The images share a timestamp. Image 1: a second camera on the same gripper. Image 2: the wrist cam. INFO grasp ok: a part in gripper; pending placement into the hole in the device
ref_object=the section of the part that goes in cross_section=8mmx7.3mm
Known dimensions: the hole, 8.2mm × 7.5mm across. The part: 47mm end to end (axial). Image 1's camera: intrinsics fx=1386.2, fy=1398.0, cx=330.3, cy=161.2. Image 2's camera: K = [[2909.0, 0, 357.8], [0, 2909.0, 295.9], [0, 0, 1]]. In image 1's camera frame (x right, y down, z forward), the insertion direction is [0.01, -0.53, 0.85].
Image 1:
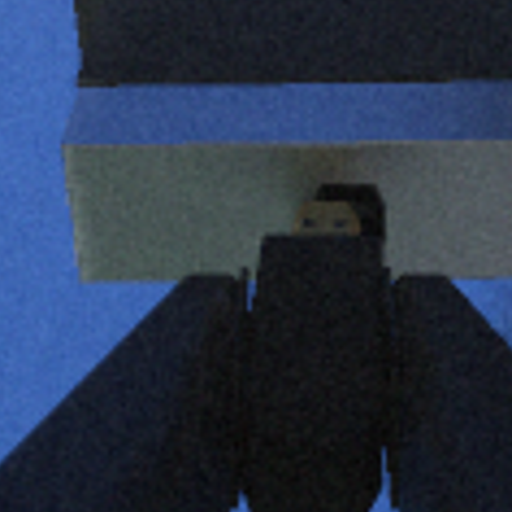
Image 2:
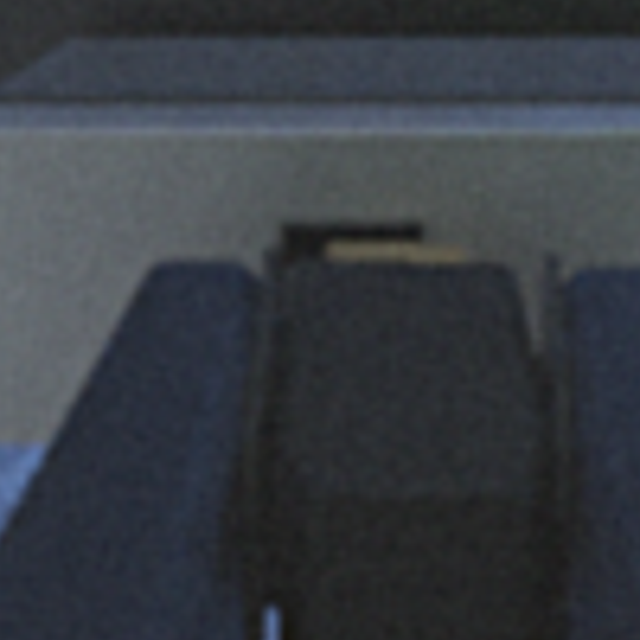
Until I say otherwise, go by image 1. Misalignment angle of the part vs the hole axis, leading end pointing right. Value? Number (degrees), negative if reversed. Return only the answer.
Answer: 1

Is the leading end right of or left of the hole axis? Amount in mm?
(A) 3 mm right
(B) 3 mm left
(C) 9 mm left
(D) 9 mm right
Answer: B

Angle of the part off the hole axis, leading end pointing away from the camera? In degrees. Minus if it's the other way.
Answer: 7
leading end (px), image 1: [326, 228]
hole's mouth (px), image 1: [348, 214]
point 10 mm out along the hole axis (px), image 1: [348, 263]
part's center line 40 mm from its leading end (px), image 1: [311, 433]
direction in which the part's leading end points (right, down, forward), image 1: [0.03, -0.42, 0.91]
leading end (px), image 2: [394, 301]
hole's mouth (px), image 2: [352, 290]
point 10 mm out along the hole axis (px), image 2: [349, 316]
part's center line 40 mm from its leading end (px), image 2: [411, 532]
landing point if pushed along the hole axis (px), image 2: [394, 292]
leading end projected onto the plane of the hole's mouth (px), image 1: [326, 213]

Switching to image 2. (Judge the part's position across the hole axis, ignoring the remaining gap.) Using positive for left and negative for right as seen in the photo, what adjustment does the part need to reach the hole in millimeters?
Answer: +3 mm

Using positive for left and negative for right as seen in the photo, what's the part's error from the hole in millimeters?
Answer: -3 mm
